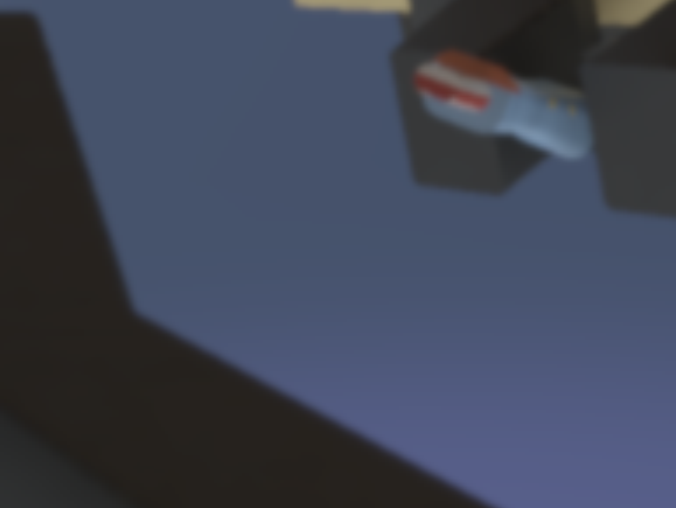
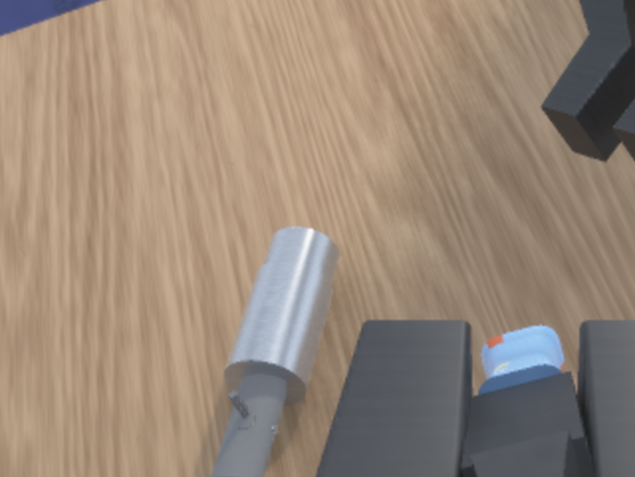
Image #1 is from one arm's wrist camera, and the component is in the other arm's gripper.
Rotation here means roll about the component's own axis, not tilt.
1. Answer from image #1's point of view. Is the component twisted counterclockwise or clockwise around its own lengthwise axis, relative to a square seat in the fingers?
Clockwise
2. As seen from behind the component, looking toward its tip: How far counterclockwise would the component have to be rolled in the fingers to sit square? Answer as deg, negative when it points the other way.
-15
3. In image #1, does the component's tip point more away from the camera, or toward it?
Toward
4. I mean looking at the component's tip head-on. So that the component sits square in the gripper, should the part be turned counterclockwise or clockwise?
Counterclockwise
